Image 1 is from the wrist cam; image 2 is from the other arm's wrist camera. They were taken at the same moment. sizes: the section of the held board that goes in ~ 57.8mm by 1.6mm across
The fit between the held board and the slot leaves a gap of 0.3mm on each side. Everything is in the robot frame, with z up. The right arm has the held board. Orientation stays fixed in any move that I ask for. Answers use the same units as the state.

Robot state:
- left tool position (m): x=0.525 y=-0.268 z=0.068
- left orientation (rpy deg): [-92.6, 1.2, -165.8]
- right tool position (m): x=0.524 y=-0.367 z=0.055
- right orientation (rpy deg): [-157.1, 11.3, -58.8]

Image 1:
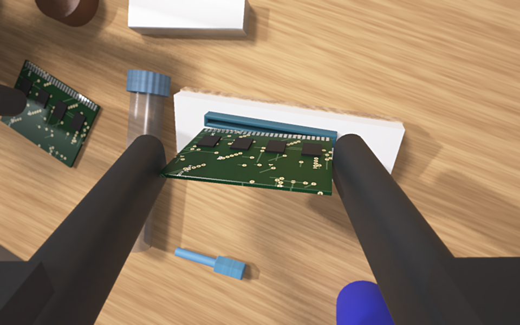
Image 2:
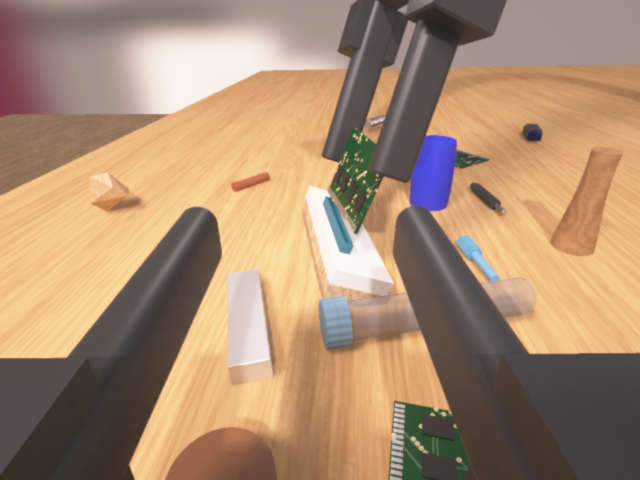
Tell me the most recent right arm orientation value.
[-157.1, 11.3, -58.8]
